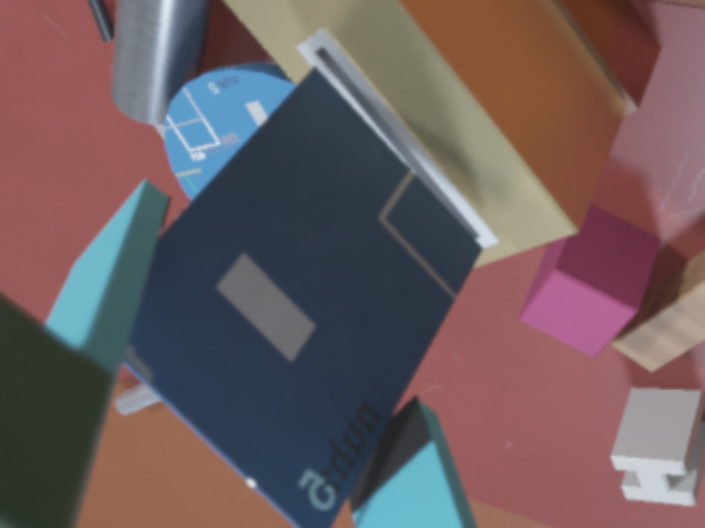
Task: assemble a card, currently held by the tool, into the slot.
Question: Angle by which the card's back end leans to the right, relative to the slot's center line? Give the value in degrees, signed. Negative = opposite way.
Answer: -3
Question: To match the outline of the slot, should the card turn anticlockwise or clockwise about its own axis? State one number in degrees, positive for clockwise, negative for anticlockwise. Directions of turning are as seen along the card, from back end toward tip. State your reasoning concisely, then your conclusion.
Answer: Across its tip, its midline runs from [318, 70] to [478, 243]
Matched to the slot, that would run from [329, 62] to [467, 249]
So it's rolled about 7° anticlockwise
=> 7
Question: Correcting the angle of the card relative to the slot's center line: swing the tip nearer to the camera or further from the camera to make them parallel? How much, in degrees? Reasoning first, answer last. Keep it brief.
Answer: If it were straight, the card would be seen about 44° from end-on
It's seen about 38° from end-on
Its back end leans 44 - 38 = 6° nearer to the camera, so its tip points further from the camera
=> Nearer, 6°
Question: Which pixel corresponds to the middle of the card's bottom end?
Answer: [400, 159]
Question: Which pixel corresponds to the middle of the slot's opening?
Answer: [401, 148]
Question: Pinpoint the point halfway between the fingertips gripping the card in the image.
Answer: [262, 338]
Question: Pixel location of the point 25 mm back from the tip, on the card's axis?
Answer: [354, 224]
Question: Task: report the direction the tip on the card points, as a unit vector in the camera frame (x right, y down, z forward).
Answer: [0.46, -0.64, 0.62]
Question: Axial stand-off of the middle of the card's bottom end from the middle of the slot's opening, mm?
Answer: 3.4 mm
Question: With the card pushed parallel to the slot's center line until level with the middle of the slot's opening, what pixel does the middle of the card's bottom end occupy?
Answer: [406, 149]
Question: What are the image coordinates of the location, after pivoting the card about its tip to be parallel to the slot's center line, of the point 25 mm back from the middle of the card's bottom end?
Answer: [356, 235]
